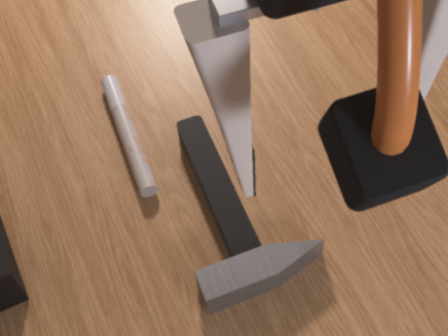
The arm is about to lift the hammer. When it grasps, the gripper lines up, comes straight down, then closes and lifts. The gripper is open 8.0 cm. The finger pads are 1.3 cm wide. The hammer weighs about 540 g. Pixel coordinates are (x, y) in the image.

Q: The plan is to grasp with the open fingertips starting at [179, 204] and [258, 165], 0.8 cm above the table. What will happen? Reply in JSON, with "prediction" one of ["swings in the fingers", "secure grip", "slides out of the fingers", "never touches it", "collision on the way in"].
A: {"prediction": "swings in the fingers"}
